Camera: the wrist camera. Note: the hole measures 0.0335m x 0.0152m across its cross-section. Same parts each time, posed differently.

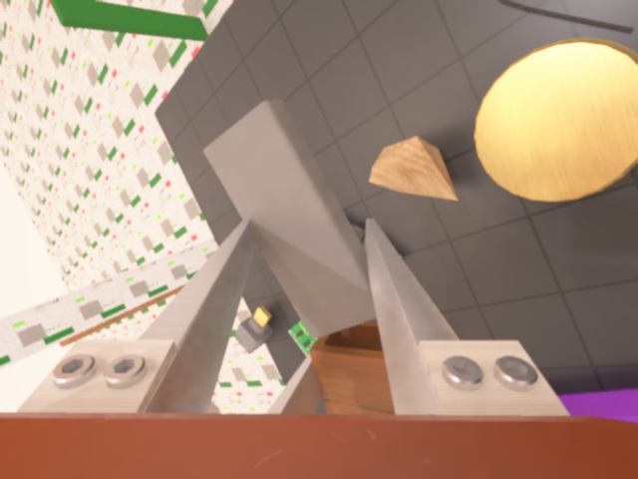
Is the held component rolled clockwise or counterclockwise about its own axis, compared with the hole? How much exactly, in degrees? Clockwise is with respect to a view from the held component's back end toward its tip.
8° counterclockwise
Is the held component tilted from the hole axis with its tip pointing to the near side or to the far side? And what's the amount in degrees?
11° to the near side
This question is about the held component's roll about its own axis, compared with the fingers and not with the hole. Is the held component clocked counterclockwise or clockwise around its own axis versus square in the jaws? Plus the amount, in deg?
24° clockwise
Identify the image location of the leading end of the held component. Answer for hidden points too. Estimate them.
(351, 319)

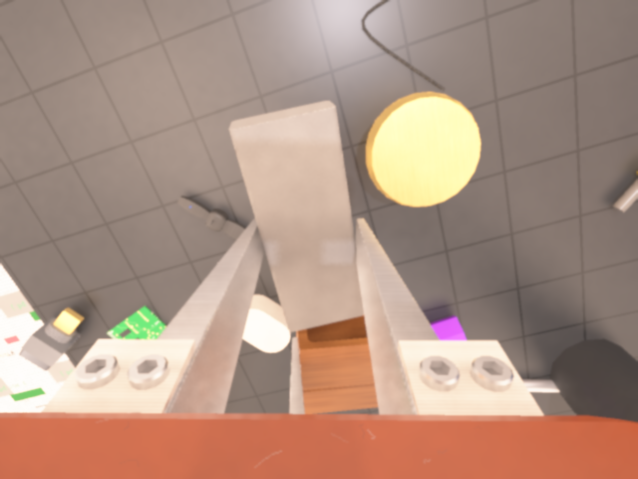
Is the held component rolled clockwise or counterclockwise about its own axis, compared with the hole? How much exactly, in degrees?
1° counterclockwise
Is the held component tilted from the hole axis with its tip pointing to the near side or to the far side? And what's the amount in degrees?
4° to the far side
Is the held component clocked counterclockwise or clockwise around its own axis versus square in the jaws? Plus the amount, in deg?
8° counterclockwise
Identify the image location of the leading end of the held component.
(325, 312)

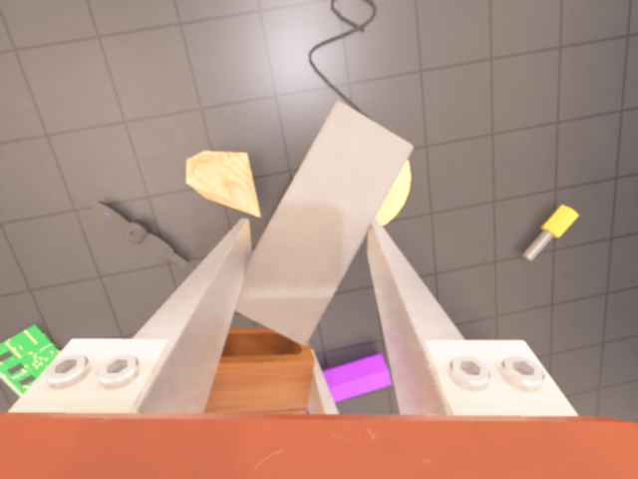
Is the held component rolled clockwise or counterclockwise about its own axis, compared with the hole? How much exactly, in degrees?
14° clockwise
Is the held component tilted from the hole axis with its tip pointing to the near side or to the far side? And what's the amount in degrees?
18° to the near side
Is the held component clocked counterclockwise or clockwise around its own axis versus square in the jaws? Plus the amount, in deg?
8° counterclockwise
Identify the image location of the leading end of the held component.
(266, 321)

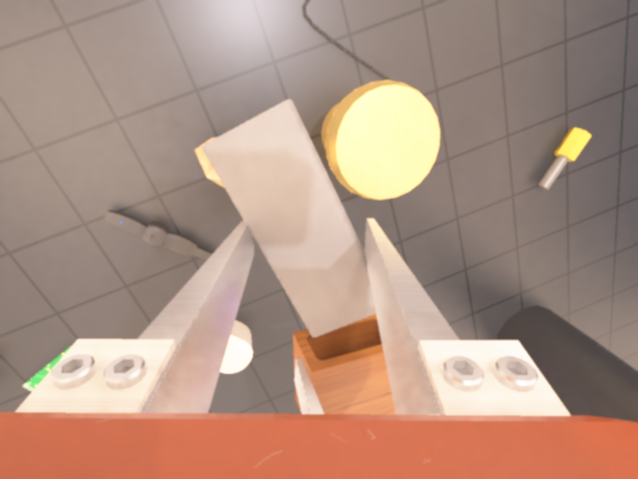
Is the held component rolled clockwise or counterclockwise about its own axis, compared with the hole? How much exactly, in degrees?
21° clockwise
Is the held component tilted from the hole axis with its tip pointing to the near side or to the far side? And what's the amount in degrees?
3° to the near side
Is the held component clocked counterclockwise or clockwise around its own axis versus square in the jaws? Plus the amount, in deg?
1° clockwise
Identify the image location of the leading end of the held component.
(348, 314)

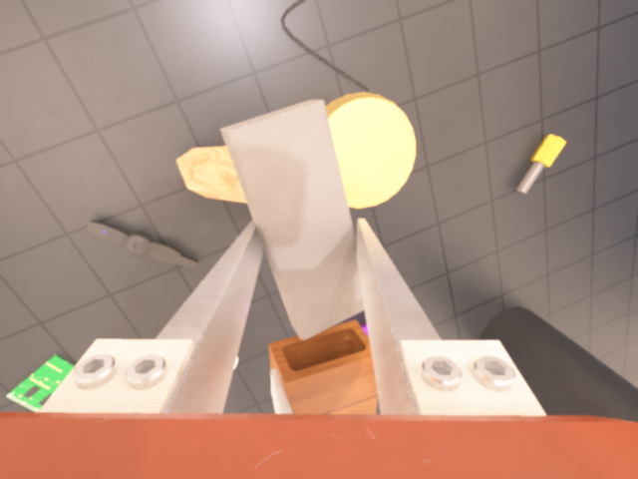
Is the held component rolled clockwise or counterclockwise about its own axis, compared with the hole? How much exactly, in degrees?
2° counterclockwise
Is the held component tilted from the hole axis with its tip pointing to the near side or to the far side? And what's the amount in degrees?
1° to the far side
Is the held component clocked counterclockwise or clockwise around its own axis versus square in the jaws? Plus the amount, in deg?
24° counterclockwise
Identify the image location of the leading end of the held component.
(331, 314)
